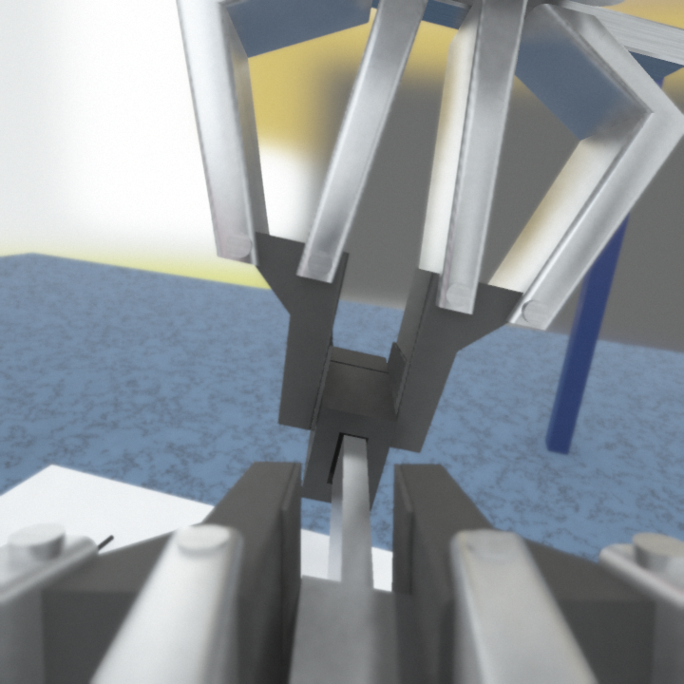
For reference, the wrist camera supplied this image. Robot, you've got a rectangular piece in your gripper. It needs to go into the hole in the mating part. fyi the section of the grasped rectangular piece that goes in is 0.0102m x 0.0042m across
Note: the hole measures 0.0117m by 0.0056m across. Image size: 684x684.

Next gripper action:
It's lined up and straight, so guide it straight in.

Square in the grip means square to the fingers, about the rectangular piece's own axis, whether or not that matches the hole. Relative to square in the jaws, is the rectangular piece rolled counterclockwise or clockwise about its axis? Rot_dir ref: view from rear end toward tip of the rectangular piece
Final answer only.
Clockwise

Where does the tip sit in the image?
(348, 460)

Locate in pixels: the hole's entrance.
(347, 461)

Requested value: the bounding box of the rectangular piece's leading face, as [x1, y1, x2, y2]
[332, 435, 365, 484]

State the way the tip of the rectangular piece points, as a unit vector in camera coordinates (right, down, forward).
[0.01, -0.34, 0.94]

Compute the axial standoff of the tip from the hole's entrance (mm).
0.2 mm

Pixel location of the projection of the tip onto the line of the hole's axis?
(347, 461)

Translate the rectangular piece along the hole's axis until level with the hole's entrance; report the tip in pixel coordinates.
(348, 459)

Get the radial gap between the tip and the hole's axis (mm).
0.5 mm
